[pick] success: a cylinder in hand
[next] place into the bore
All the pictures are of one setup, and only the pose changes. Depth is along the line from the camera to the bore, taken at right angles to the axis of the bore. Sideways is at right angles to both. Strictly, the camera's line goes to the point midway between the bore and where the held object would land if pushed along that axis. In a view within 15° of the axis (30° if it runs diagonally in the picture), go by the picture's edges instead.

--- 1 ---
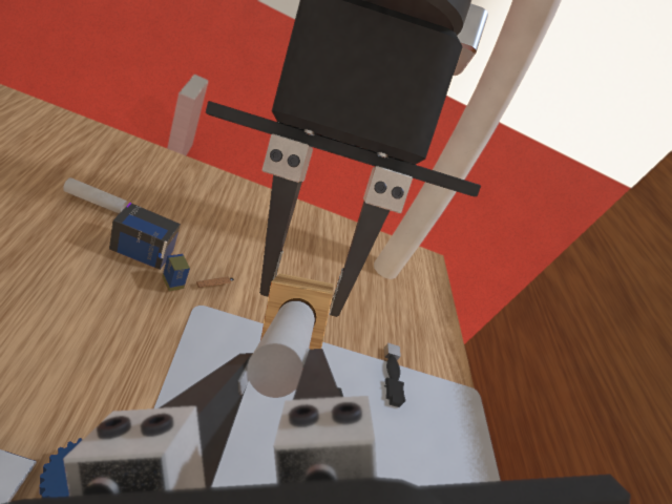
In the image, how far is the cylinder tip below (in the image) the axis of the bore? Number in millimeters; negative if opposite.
-0.1
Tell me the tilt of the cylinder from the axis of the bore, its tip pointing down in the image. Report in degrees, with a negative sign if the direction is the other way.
0
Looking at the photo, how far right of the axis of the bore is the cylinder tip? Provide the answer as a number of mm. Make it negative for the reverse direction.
-0.1
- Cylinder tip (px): x=295, y=319
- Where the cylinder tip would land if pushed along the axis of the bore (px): x=296, y=317

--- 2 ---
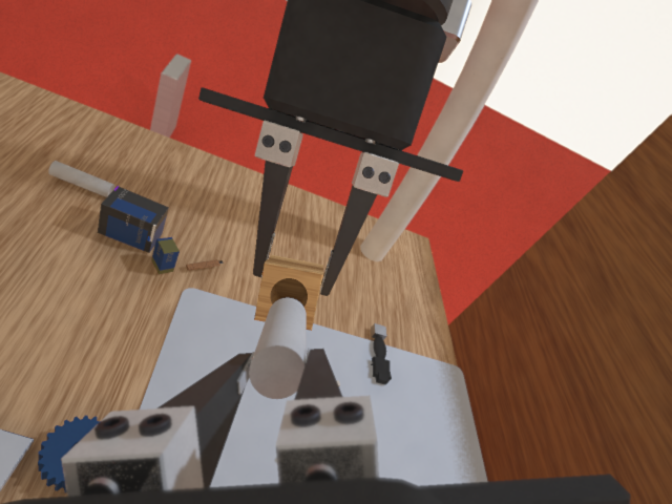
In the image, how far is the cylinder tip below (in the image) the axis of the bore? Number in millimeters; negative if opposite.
5.3
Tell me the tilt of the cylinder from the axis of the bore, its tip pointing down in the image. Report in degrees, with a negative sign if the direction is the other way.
0
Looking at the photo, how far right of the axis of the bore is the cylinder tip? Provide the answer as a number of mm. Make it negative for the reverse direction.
0.5
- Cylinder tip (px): x=287, y=316
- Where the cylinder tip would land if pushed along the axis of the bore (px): x=290, y=307

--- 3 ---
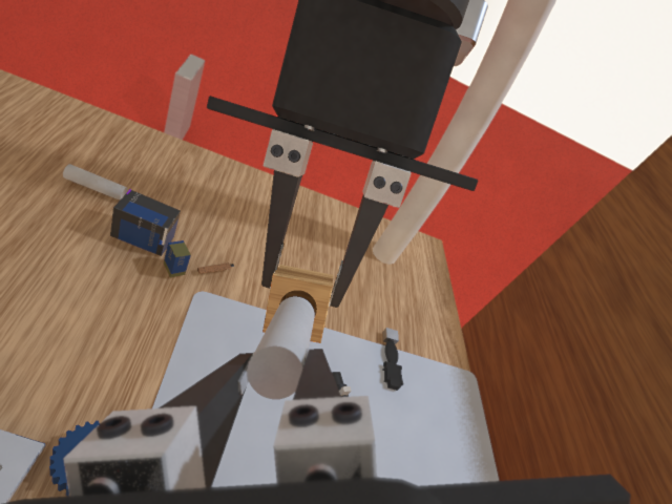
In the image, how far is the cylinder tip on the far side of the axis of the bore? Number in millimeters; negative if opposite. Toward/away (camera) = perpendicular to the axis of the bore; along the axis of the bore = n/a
0.0
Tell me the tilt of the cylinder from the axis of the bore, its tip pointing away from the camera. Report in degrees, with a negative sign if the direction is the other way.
0
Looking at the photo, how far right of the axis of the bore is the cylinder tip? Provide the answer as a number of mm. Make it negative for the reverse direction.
0.0
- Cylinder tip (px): x=295, y=315
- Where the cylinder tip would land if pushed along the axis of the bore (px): x=297, y=308

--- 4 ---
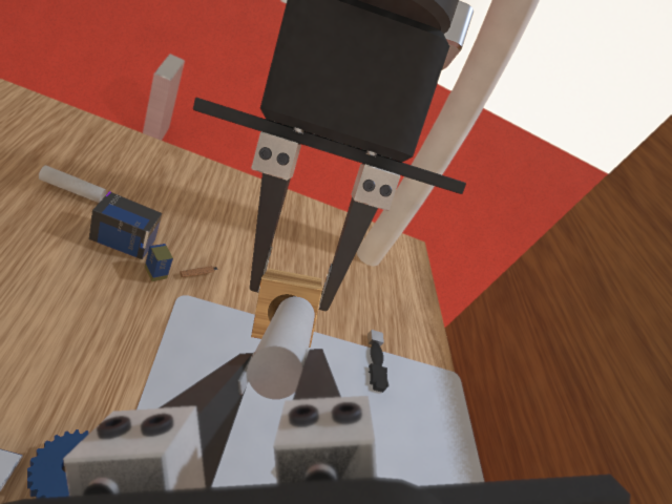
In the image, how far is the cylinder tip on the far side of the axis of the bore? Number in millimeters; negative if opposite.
-2.4
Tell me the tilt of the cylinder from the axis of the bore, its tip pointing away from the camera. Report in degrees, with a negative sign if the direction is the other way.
-1
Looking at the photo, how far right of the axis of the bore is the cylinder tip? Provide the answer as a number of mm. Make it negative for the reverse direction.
4.1
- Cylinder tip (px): x=295, y=315
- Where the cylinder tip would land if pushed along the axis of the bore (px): x=296, y=310

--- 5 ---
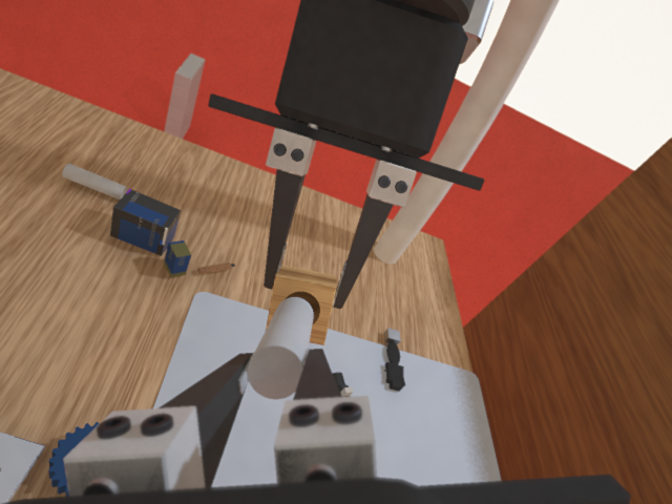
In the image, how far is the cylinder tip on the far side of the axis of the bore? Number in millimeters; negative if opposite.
1.0
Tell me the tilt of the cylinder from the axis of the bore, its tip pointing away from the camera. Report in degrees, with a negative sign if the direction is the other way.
0
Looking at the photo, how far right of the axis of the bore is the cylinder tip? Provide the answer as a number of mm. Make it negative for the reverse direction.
-2.0
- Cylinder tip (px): x=294, y=315
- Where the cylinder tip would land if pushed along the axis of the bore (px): x=296, y=310

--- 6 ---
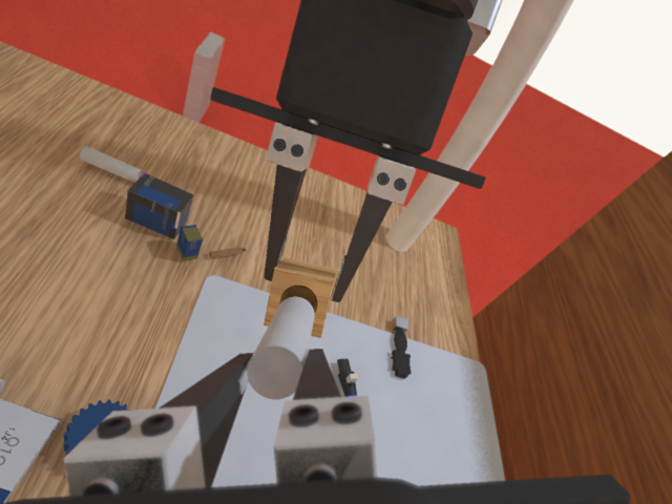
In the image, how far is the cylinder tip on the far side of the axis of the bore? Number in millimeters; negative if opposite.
1.8
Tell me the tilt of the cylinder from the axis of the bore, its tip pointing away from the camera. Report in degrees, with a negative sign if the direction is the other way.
3
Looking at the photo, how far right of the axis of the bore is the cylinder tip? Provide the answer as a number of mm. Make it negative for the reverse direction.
0.9
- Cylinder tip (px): x=295, y=315
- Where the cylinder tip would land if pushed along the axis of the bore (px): x=299, y=307

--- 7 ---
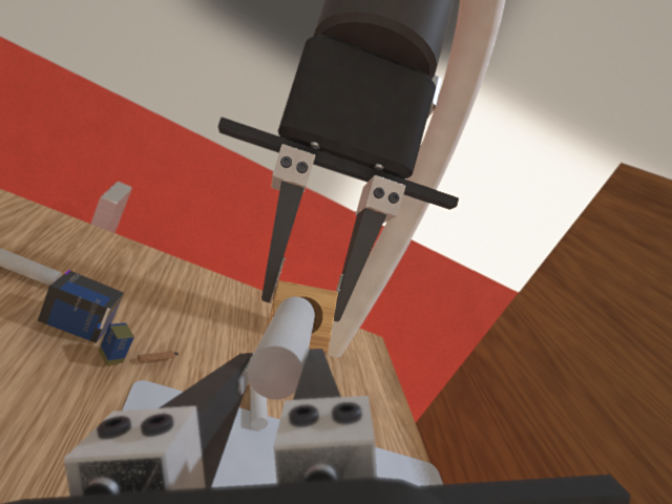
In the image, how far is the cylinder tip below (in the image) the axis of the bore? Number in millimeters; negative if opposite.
-0.2
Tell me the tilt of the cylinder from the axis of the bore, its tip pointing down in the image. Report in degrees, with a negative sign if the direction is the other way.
-18
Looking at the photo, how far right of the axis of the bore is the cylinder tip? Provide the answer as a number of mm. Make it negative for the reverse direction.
-4.4
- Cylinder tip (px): x=295, y=315
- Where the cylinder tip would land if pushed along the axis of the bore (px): x=294, y=315

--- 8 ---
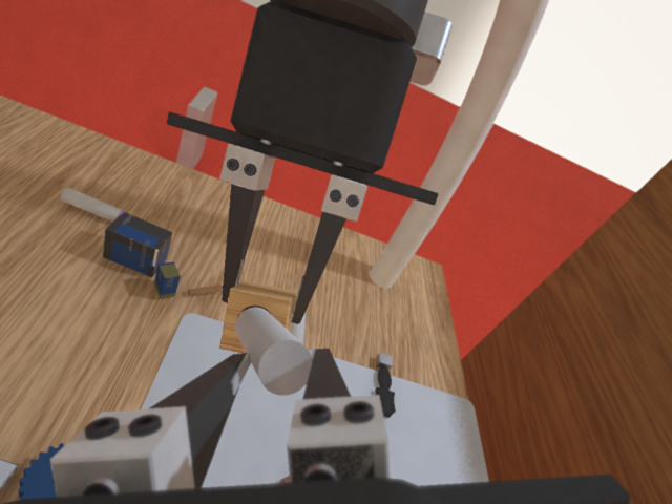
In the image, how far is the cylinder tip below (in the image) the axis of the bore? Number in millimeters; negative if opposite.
-1.4
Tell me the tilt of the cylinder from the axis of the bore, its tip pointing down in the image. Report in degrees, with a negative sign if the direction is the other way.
1
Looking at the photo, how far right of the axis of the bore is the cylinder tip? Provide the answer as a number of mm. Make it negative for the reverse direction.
1.9
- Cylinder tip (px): x=254, y=326
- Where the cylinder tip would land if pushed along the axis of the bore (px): x=259, y=321
